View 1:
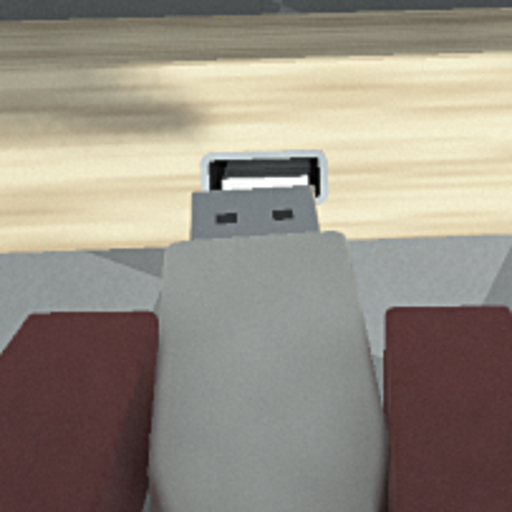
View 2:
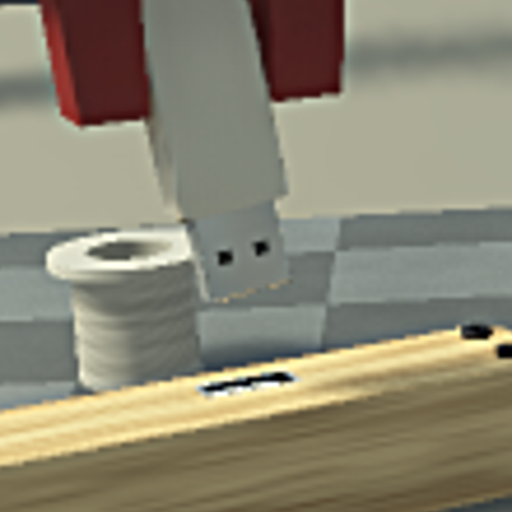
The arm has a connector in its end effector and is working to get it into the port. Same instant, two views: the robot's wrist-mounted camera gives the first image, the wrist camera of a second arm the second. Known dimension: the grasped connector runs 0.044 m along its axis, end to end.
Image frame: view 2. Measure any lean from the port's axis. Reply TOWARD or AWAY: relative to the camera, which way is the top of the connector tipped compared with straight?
AWAY
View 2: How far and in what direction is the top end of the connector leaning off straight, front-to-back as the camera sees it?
3° away from the camera
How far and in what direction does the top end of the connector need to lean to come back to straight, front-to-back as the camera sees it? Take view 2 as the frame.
3° toward the camera
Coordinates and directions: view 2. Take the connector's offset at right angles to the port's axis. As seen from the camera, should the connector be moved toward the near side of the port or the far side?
far
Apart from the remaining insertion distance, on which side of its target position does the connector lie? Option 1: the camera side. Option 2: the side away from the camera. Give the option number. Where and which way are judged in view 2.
1
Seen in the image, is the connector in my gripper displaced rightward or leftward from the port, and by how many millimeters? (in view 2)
Rightward, 1.0 mm
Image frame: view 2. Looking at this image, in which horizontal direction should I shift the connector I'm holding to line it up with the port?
To the left.
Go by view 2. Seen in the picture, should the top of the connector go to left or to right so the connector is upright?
right
